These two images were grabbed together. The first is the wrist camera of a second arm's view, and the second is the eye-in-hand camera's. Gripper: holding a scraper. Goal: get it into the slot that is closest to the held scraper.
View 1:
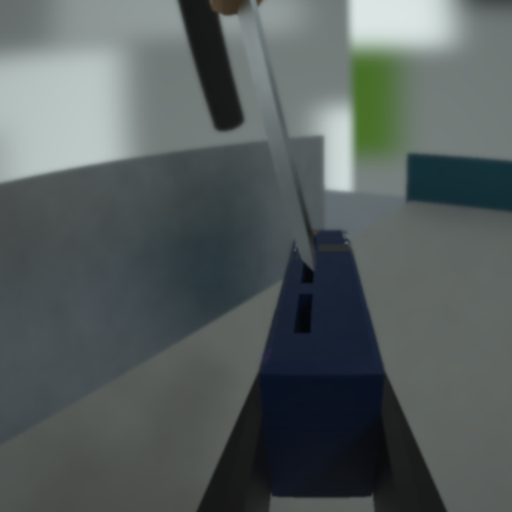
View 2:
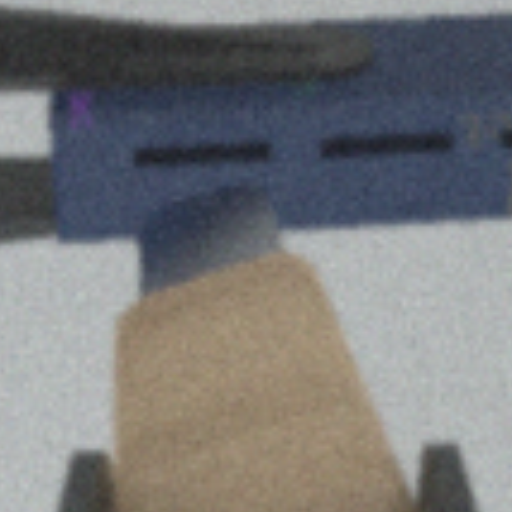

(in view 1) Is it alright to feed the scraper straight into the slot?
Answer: Not yet. Swing the scraper's back end 13° right, pivoting on its tip. Roll it 16° clockwise, as seen from its back end. Move the scraper 1 mm left and 2 mm away from the camera. Then guide it straight in.
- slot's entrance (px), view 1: [304, 311]
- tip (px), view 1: [308, 264]
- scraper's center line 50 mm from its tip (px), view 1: [250, 29]
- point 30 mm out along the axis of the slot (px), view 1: [302, 175]
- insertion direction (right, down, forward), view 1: [0.00, 0.97, 0.23]
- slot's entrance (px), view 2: [203, 154]
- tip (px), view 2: [198, 197]
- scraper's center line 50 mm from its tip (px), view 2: [218, 301]
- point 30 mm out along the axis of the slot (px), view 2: [217, 251]
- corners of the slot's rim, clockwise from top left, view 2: [133, 148], [272, 140], [272, 161], [134, 168]
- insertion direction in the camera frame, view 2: [-0.10, -0.43, 0.90]
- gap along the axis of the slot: 11 mm
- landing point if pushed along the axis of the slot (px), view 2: [193, 162]
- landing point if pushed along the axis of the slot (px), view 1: [309, 314]
